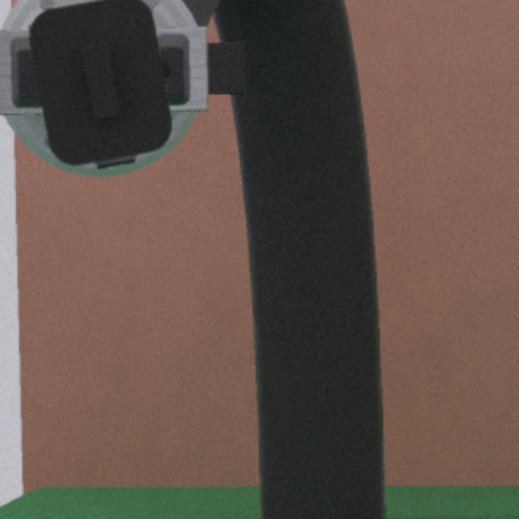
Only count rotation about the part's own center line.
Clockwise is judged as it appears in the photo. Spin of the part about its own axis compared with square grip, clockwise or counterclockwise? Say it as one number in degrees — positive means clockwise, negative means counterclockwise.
-9.2
